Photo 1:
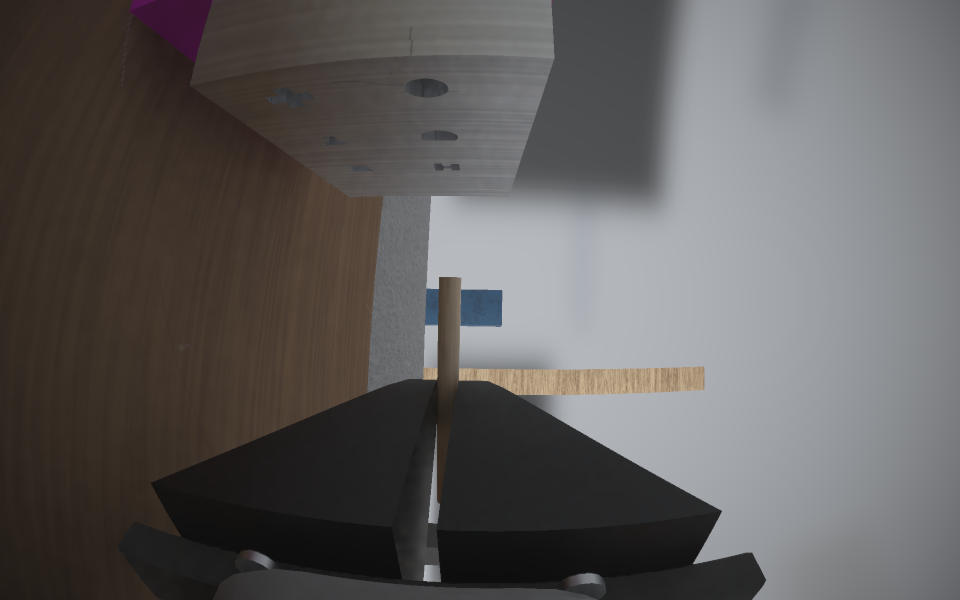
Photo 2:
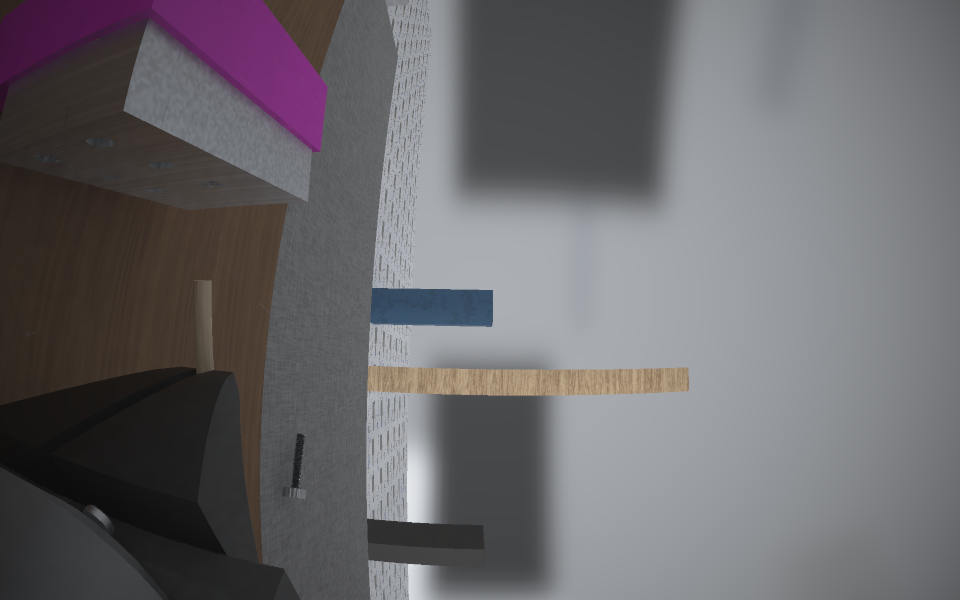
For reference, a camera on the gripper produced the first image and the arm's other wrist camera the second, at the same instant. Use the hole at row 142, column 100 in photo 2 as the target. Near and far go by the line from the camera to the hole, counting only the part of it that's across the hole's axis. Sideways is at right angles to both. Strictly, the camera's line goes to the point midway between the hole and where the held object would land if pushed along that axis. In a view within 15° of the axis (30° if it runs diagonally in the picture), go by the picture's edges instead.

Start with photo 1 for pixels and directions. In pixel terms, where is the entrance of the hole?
(426, 88)
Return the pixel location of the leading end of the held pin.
(450, 277)
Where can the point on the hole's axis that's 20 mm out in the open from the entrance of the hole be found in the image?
(419, 234)
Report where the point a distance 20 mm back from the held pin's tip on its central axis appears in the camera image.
(448, 371)
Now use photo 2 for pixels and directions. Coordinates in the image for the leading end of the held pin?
(202, 280)
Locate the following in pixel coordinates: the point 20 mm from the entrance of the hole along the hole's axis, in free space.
(88, 252)
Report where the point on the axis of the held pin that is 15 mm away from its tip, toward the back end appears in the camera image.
(203, 342)
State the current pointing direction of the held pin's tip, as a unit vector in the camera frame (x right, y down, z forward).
[0.03, -1.00, -0.04]
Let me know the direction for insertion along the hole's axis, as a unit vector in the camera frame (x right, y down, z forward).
[0.02, -1.00, -0.03]
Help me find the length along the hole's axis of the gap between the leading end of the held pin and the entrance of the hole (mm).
24.4
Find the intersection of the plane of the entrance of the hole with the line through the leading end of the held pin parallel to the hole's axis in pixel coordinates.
(208, 181)
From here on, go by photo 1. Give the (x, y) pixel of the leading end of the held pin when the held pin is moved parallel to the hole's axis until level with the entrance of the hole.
(453, 163)
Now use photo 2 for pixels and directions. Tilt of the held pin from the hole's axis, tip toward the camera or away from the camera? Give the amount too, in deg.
1° toward
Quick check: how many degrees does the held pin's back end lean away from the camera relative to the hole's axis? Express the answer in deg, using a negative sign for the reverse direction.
+1
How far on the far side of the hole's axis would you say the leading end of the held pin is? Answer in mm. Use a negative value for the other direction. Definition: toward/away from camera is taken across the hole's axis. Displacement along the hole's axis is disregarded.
+25.5
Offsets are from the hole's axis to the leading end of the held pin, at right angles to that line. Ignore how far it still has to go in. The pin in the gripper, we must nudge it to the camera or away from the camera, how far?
To the camera, 25.5 mm.
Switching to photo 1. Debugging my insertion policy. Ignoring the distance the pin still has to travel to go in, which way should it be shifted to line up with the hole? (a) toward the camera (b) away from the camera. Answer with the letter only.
a
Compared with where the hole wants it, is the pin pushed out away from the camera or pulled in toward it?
Pushed out
